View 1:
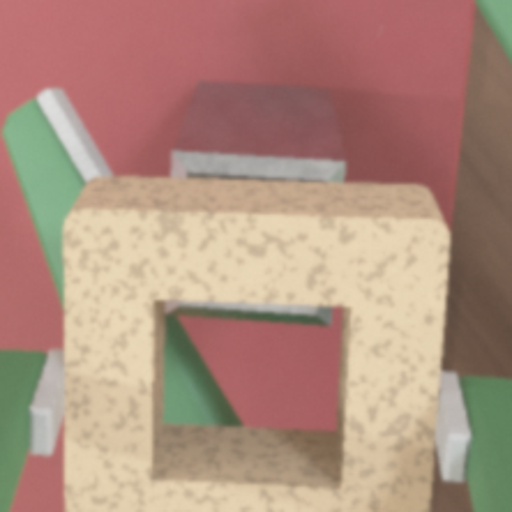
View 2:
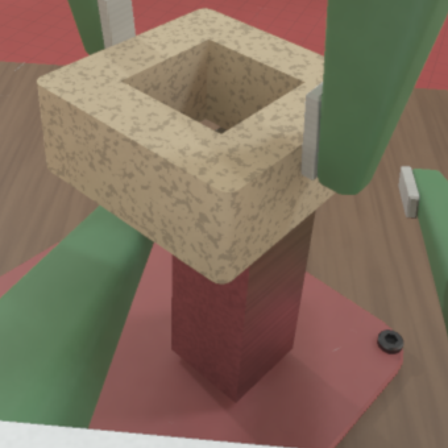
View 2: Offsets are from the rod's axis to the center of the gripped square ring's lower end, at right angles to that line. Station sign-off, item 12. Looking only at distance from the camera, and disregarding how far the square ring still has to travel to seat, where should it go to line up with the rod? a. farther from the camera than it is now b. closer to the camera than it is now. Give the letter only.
a
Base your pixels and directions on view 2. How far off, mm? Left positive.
7 mm
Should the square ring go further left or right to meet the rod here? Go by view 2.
right
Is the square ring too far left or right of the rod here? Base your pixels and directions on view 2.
left
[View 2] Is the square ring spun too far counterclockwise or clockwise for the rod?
Counterclockwise
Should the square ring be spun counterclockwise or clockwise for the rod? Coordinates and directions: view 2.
Clockwise
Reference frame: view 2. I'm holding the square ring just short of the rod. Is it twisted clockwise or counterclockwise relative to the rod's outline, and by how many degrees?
Counterclockwise, 2 degrees.
